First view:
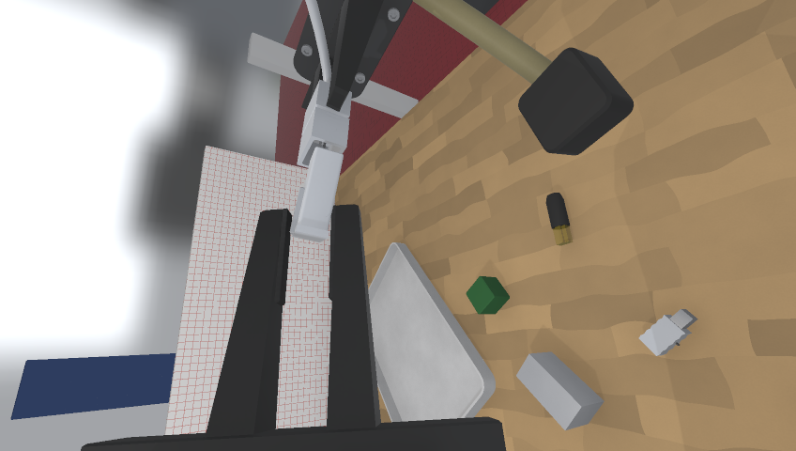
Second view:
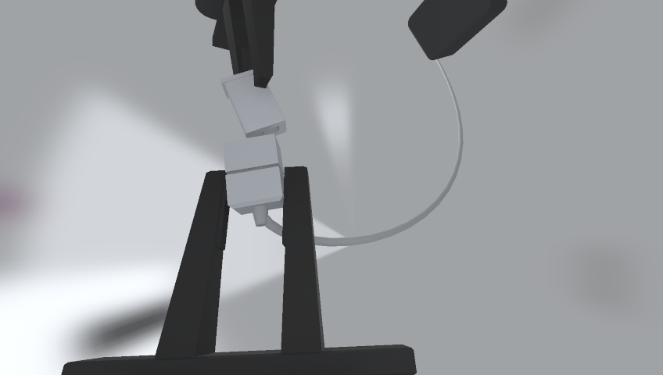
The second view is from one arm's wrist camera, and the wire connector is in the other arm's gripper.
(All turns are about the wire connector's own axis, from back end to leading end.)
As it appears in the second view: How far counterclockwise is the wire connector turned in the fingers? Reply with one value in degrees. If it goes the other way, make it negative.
22.3

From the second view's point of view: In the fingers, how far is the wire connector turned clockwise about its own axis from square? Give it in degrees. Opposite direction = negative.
-22.3

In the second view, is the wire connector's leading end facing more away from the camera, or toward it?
Toward
